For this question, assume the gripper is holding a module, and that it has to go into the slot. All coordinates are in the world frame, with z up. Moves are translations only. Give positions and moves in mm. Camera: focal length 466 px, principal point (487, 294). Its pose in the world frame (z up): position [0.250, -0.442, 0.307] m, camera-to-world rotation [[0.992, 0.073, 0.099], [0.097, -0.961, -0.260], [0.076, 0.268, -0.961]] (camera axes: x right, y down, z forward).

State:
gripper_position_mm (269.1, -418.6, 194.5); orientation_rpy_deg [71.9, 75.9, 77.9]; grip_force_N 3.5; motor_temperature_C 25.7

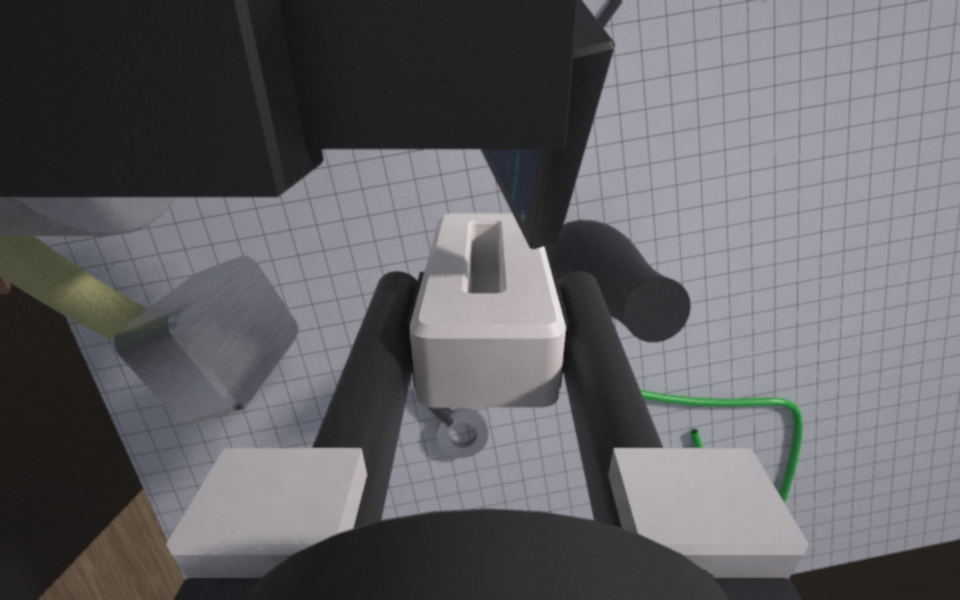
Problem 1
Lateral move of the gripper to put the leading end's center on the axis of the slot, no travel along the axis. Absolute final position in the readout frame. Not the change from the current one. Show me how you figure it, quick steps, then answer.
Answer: Now at (269.1, -418.6, 194.5)
Move by (-6.7, -0.6, -0.8)
x: 269.1 - 6.7 = 262.4
y: -418.6 - 0.6 = -419.2
z: 194.5 - 0.8 = 193.7
Answer: (262.4, -419.2, 193.7)
